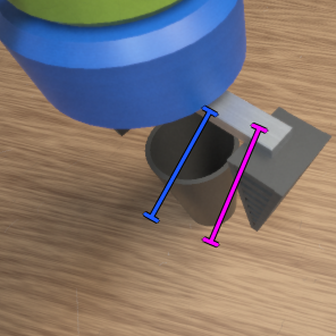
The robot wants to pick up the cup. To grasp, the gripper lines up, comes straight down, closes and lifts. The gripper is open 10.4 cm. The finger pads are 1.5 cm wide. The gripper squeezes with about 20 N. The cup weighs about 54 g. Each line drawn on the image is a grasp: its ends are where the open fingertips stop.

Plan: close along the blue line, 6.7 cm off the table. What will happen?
It's held firmly, and lifts cleanly.
